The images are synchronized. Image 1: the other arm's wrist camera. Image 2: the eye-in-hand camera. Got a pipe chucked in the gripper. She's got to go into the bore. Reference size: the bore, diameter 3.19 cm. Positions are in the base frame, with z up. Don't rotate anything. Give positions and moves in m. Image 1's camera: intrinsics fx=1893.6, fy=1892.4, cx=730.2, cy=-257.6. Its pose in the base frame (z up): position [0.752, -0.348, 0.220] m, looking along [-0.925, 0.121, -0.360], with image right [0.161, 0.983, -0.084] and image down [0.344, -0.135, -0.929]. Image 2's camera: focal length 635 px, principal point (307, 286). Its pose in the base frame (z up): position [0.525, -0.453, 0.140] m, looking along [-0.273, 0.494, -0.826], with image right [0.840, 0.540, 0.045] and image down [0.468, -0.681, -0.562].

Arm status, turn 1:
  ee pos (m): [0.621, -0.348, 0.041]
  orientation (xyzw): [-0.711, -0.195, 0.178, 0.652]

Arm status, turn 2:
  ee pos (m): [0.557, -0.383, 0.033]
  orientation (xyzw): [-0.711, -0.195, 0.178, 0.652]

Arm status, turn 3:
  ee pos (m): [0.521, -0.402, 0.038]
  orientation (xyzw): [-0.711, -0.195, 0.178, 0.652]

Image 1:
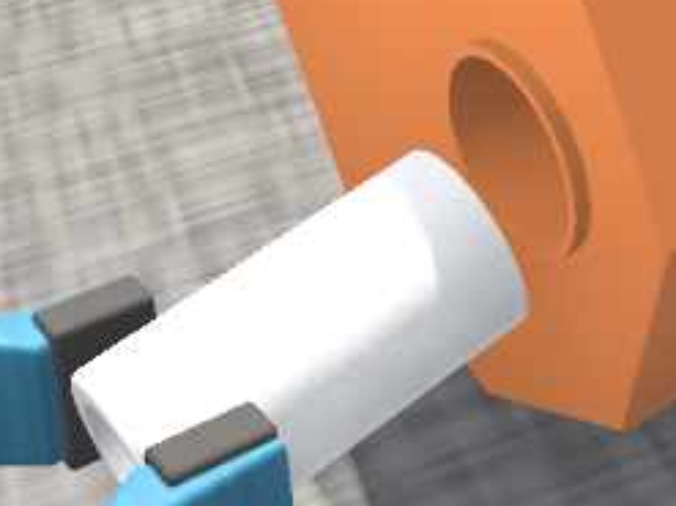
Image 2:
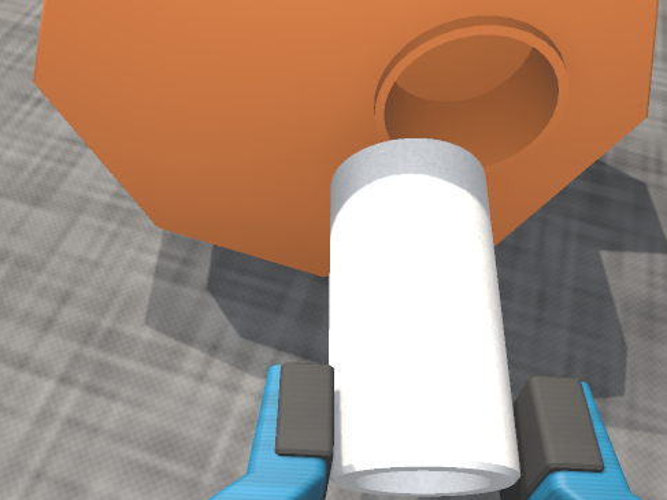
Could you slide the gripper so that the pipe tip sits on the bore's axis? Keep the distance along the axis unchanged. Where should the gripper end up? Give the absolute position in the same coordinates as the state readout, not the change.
[0.529, -0.397, 0.055]
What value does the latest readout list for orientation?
[-0.711, -0.195, 0.178, 0.652]
